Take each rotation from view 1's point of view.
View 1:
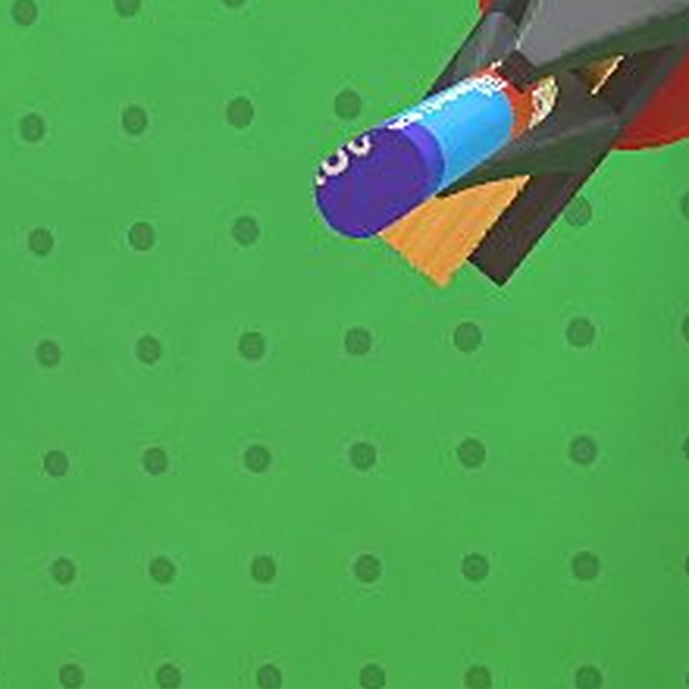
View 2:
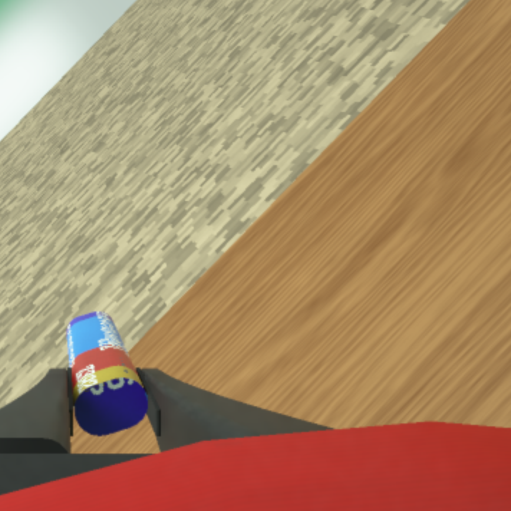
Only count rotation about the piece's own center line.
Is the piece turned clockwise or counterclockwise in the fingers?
clockwise
